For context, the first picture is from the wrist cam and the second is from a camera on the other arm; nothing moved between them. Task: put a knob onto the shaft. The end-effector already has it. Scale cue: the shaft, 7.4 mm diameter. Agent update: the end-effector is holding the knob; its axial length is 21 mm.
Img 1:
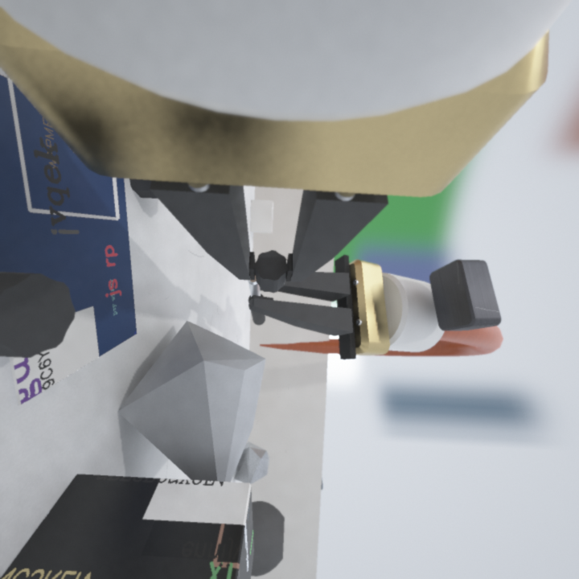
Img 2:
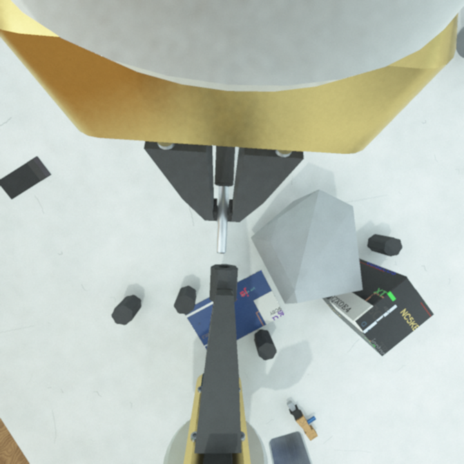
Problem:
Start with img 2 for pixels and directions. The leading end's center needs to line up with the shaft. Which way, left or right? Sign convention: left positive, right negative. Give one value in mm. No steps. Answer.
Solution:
2.8
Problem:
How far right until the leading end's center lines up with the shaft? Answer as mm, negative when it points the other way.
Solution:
-2.8
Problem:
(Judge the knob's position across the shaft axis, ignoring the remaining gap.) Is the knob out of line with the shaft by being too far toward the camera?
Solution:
Yes
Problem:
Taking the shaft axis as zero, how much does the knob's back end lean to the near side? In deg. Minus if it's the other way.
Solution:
0
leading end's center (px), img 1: (270, 279)
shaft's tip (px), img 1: (253, 278)
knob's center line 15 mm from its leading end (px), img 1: (271, 269)
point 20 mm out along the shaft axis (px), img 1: (251, 265)
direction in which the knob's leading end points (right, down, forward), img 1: [-0.08, 0.32, 0.94]
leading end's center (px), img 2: (224, 266)
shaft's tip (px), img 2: (220, 253)
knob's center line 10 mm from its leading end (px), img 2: (223, 281)
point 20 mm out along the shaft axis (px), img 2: (219, 281)
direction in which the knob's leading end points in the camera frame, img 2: [0.05, -1.00, -0.05]
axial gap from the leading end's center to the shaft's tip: 6.8 mm
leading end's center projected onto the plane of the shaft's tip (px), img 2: (224, 256)
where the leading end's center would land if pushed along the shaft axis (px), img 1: (270, 283)
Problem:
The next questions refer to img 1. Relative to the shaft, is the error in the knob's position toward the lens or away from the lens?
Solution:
Toward the lens
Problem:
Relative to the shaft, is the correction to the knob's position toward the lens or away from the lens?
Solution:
Away from the lens
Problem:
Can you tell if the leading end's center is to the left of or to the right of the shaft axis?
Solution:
right
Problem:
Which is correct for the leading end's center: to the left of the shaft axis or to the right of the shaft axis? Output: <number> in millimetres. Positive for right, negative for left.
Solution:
10.7
